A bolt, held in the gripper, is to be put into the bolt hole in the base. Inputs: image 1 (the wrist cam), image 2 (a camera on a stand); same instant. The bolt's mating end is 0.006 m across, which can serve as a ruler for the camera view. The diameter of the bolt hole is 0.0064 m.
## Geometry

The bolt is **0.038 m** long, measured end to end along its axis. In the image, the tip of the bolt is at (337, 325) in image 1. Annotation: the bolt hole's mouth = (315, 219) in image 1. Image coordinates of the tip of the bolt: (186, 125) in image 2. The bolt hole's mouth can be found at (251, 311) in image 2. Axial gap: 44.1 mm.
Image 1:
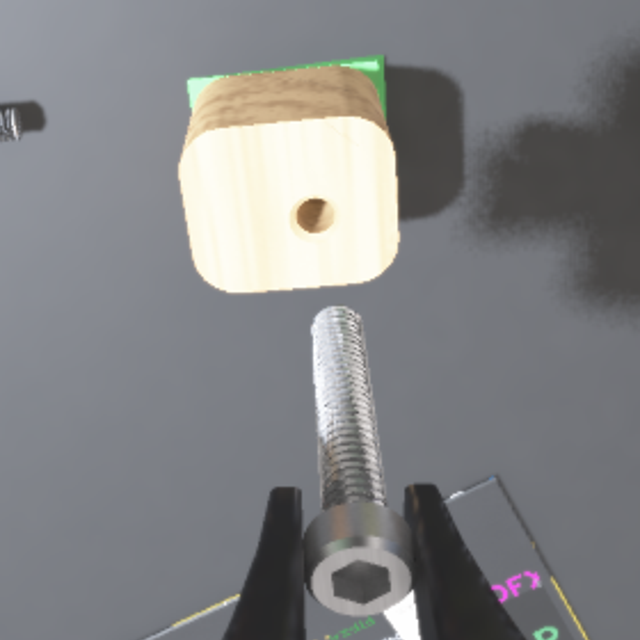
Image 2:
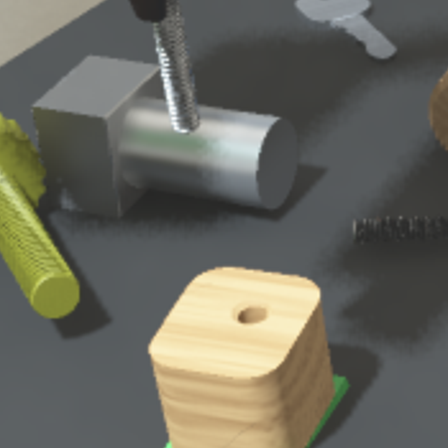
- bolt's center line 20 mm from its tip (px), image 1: (347, 439)
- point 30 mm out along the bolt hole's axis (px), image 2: (230, 193)
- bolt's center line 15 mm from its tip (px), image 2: (174, 60)
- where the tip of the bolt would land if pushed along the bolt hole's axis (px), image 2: (220, 301)
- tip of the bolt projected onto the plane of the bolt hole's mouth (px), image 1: (322, 173)
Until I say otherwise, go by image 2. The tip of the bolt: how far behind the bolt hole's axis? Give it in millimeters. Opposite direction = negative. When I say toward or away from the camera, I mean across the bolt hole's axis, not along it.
+5.3
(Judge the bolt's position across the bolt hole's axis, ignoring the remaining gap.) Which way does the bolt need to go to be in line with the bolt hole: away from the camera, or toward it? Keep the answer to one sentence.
It needs to go toward the camera.
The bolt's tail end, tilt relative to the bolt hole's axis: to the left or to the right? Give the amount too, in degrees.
1° right
